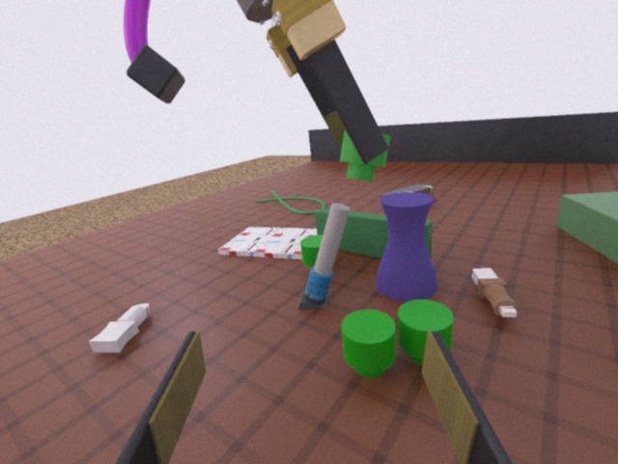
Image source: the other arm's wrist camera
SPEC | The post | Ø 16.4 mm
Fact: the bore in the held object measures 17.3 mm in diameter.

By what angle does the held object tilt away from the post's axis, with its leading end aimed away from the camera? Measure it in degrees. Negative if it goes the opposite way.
-10
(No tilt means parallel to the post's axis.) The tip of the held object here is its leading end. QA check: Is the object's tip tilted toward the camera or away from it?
The tip is tilted 10° toward the camera.
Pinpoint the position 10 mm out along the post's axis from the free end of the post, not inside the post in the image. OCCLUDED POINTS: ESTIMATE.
x=343, y=195
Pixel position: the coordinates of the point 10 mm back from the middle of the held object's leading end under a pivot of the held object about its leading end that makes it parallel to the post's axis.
x=363, y=167
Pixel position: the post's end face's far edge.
x=341, y=204
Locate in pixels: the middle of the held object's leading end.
x=359, y=179
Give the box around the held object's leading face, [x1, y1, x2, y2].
[346, 177, 372, 181]
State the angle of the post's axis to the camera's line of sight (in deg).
73 degrees
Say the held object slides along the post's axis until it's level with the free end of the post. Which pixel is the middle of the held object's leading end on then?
x=350, y=210
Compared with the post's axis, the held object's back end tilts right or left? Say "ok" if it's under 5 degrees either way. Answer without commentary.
left
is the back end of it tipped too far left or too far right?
left
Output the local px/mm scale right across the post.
1.2
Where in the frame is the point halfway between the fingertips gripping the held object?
x=366, y=155
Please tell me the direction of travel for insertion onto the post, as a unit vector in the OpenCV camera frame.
[-0.23, 0.90, 0.38]
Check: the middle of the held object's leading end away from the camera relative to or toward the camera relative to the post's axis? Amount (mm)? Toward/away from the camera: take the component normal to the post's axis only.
Unclear from this view: probably between 14.0 mm toward and 2.0 mm toward. I'd look again from closer, or from another side.
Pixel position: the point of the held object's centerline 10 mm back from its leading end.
x=361, y=167
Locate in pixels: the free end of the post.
x=340, y=206
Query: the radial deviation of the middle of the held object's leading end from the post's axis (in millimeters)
9.7 mm
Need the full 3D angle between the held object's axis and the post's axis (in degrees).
13 degrees
